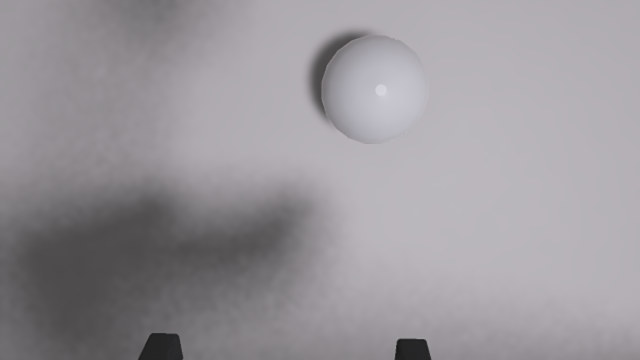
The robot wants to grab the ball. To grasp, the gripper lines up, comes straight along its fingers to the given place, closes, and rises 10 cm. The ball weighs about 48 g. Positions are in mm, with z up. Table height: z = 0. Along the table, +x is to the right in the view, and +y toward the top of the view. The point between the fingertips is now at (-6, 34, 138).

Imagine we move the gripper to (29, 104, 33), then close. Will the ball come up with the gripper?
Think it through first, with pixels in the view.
Open fingertips: (316, 93) and (438, 95)
Their height above the table: 33 mm
Way in: clear.
The fingers overlap it by 20 mm from their tips.
Width at the pads: 50 mm
Once gripped, the pads press on it about 10° from head-on.
Weight: about 48 g
Center of mass: (374, 90)
The pads can hold that.
Answer: Yes
